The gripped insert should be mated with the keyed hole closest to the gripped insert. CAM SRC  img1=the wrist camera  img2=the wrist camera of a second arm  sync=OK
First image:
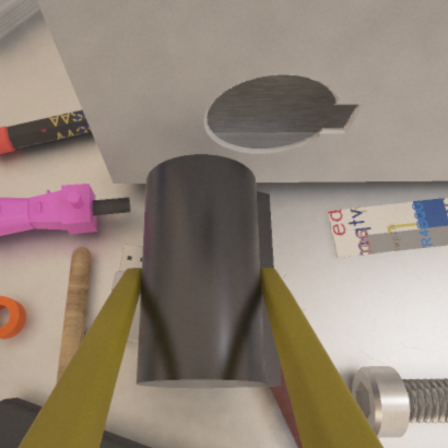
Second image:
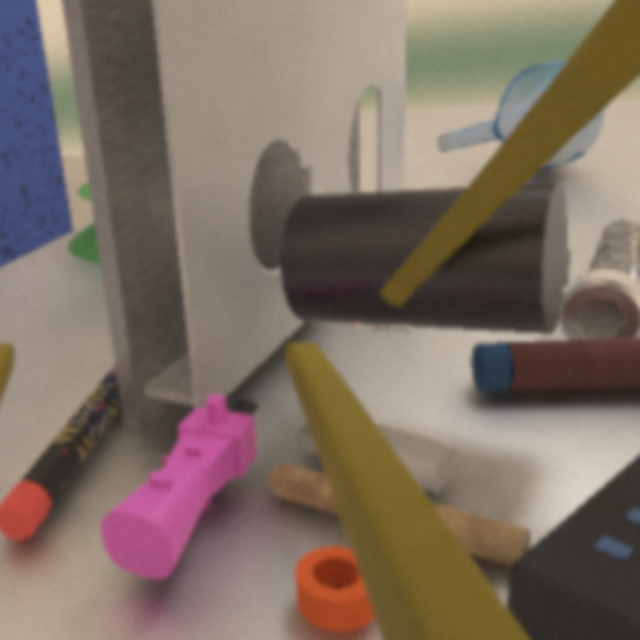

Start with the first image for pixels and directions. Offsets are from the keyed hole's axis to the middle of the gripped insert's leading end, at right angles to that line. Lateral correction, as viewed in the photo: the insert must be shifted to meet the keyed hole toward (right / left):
Right
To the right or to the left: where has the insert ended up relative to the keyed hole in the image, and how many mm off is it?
To the left, 23 mm
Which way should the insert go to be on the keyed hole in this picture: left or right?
right
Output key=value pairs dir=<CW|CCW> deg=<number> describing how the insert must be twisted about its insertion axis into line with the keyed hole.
dir=CCW deg=24
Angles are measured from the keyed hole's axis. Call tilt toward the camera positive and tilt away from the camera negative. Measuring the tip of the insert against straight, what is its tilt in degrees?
-5°
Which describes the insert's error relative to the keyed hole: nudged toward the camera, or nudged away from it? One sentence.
It's nudged away from the camera.
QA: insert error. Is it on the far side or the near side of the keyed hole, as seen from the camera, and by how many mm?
Far side, 6 mm
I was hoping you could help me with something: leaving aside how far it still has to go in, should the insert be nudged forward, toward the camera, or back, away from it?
forward
